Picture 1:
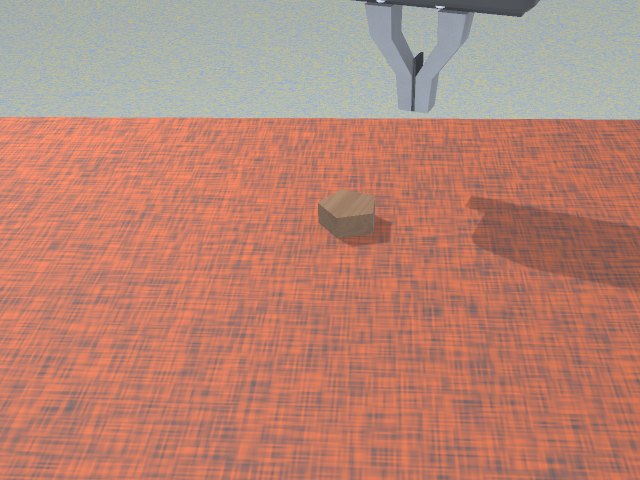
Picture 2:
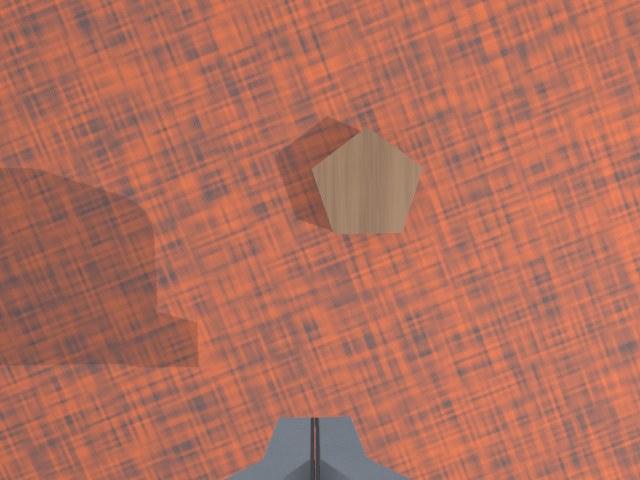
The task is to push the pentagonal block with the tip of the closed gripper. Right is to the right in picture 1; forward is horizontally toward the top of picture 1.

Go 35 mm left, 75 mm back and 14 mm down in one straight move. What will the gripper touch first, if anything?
Nothing
